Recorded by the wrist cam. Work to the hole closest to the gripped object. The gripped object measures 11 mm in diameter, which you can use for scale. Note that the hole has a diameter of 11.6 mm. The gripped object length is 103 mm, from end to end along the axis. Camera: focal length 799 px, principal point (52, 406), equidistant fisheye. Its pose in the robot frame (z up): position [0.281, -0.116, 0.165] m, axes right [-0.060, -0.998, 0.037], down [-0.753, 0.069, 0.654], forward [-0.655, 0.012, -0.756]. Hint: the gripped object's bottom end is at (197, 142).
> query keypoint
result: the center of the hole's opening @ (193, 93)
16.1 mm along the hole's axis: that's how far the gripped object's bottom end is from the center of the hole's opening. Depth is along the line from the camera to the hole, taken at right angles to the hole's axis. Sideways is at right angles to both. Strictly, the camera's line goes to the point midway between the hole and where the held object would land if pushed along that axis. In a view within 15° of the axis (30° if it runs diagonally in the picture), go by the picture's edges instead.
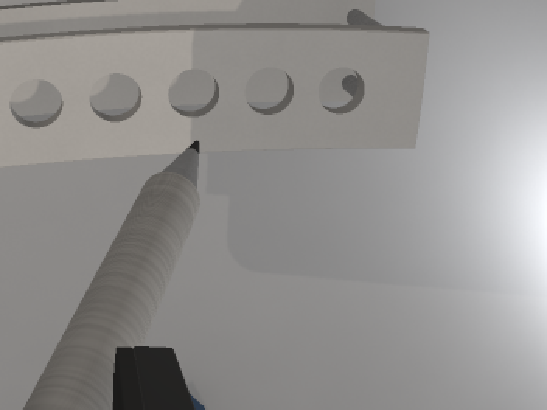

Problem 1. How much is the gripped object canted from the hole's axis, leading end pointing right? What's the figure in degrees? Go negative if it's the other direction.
21
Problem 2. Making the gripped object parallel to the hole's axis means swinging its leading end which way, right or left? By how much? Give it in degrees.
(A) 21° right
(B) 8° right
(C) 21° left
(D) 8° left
C
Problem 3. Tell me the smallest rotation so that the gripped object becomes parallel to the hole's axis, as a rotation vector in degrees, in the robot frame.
[22, 4, 0]
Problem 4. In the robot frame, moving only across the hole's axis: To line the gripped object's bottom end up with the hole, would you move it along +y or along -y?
-y
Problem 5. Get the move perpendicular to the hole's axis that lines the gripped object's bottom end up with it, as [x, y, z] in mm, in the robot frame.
[5.4, -2.4, 0.0]
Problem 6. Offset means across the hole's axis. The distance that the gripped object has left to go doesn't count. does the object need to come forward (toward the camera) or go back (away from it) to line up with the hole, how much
forward, 4 mm
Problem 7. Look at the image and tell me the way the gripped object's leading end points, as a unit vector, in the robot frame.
[0.07, -0.38, -0.92]
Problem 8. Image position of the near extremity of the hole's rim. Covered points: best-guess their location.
(181, 72)
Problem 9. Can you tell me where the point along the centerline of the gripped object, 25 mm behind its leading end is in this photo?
(169, 200)
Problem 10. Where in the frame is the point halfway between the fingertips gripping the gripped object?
(49, 396)
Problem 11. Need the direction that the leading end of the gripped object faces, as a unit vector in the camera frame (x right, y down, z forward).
[0.34, -0.68, 0.65]
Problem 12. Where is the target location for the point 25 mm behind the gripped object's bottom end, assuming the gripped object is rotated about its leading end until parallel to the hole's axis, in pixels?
(223, 195)
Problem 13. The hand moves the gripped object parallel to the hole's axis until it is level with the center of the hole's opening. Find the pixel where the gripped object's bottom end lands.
(183, 116)
